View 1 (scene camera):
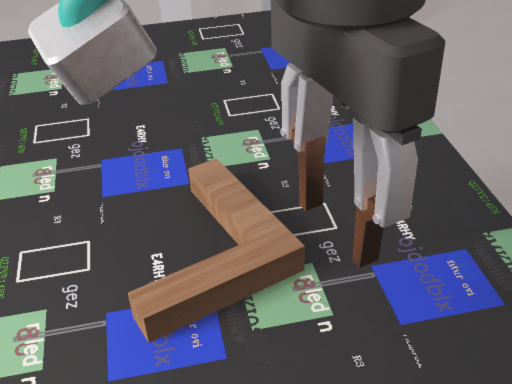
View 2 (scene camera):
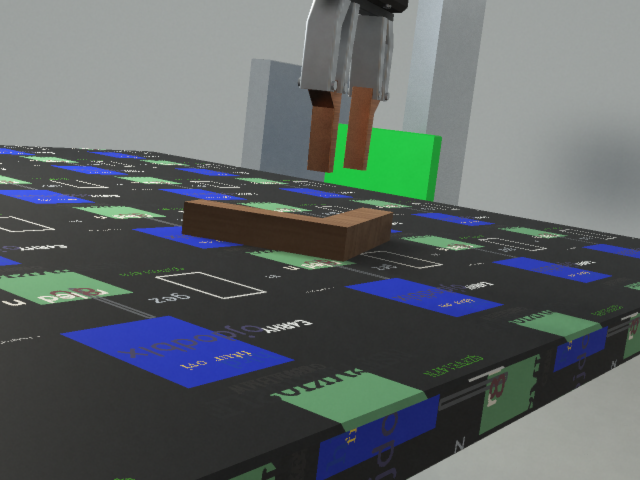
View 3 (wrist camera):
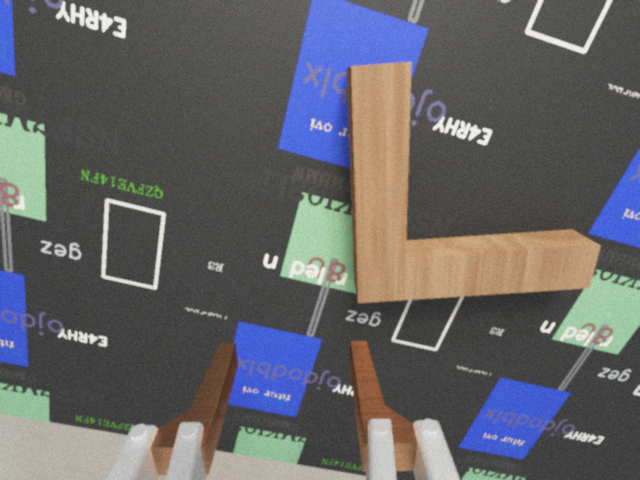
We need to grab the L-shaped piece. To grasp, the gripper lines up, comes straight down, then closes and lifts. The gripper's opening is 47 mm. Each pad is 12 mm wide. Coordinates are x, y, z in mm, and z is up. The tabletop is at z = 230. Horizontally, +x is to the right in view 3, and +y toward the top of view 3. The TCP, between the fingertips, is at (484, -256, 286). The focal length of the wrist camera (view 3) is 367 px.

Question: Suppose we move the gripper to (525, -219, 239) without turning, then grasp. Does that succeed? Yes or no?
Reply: Yes
